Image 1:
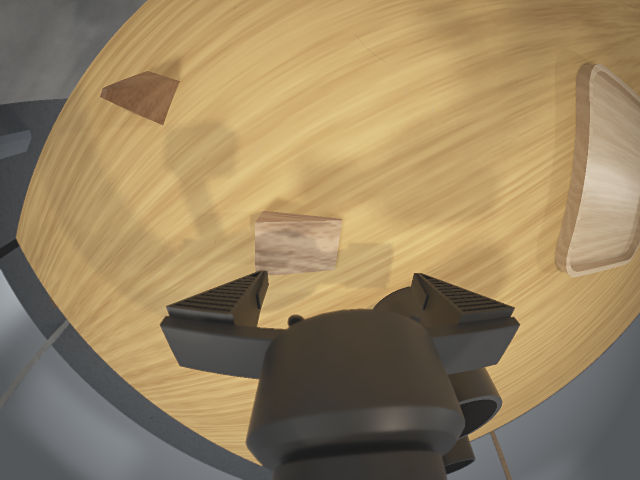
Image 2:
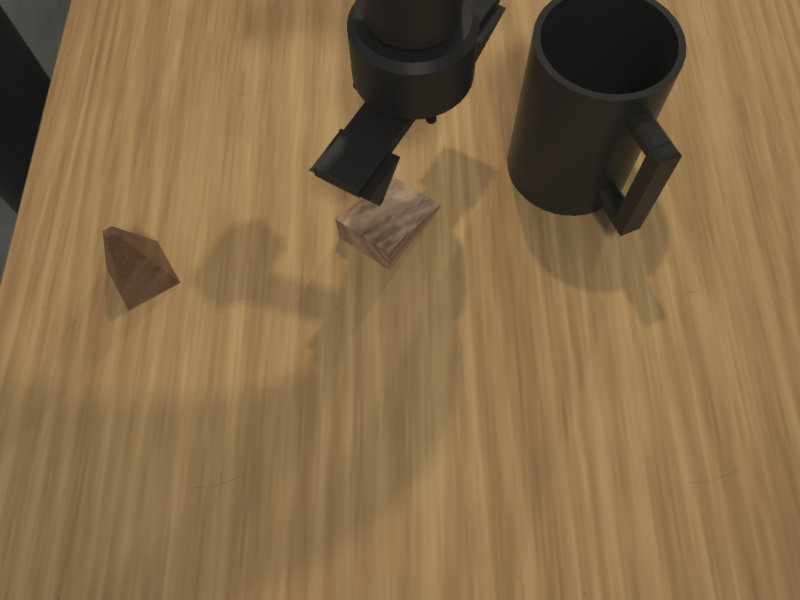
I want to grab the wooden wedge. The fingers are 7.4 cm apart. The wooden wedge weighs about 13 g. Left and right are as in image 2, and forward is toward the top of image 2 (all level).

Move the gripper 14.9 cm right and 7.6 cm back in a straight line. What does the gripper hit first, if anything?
The mug
